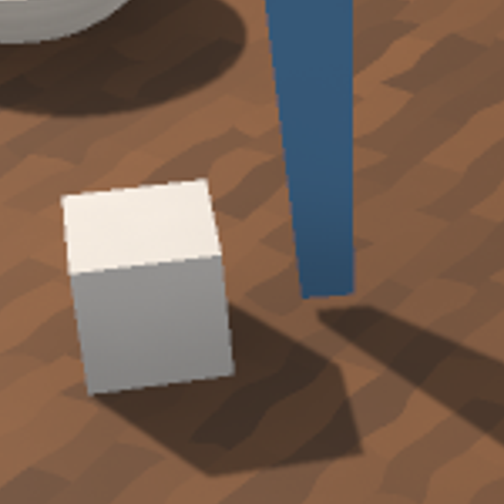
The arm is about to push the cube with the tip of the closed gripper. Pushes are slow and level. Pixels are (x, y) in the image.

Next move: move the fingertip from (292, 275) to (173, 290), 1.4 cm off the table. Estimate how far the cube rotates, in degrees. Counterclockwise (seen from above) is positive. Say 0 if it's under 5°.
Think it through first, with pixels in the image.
In the image, it goes mostly left.
The center of mass is at (147, 285). Projected to the push's height, it's at (149, 293).
The push's line passes through the center of mass.
Pushing left, through the center of mass, slides it with almost no turn.
Answer: 0
